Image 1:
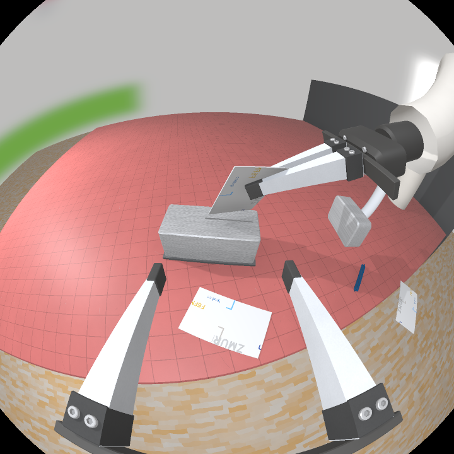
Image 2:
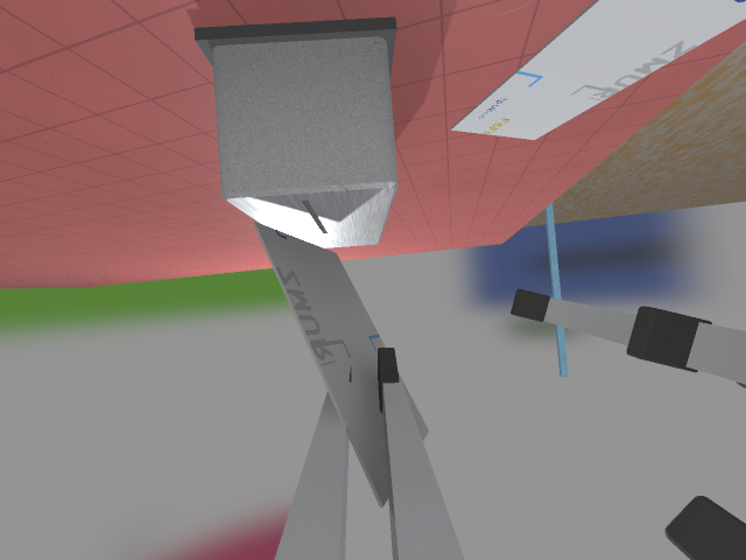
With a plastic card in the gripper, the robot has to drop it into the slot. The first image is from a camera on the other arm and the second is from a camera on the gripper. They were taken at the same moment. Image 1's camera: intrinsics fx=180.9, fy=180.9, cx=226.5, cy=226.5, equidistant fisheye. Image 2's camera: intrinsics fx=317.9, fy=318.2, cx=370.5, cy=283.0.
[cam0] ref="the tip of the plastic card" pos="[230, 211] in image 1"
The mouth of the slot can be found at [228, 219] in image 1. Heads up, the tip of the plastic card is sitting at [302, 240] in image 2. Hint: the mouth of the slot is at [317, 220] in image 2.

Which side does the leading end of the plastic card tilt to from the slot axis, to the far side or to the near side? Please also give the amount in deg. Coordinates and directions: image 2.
19 deg to the far side
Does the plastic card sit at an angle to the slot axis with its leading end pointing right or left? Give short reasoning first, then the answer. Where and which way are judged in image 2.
Leading end at [302, 240]
50 mm back along its center line: [360, 357]
If it were straight, that would be at [312, 369]
The difference has a component of 46.8 px right
At about 2.75 px/mm, that's 46.8 / 2.75 = 17.0 mm
Its back end leans asin(17.0 / 50) = 20° that way, so its leading end points left
So: left
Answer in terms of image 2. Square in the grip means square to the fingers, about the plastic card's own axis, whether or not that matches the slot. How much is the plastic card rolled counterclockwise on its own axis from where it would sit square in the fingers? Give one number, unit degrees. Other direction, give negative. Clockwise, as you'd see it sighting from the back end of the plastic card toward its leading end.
26
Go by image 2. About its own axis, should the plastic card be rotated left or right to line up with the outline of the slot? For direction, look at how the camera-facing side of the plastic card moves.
right
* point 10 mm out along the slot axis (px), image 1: [229, 213]
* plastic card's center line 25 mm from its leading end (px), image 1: [238, 201]
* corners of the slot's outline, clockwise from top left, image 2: [300, 200], [308, 200], [327, 233], [323, 233]
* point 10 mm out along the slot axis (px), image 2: [319, 245]
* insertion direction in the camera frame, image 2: [-0.08, -1.00, 0.02]
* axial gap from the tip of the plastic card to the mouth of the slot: 7.8 mm
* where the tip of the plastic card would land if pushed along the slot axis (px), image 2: [301, 220]
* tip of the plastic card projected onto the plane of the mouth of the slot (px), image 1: [230, 216]
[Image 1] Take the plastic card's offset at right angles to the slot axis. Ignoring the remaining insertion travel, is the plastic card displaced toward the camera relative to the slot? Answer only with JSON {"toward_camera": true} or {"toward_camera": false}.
{"toward_camera": false}
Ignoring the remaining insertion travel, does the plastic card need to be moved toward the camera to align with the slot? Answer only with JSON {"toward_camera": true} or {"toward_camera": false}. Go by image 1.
{"toward_camera": true}
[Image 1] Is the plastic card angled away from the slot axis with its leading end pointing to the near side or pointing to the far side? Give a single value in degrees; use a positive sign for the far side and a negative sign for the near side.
23
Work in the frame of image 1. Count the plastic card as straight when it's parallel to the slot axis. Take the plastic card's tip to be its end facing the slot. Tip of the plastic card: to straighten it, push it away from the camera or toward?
Toward
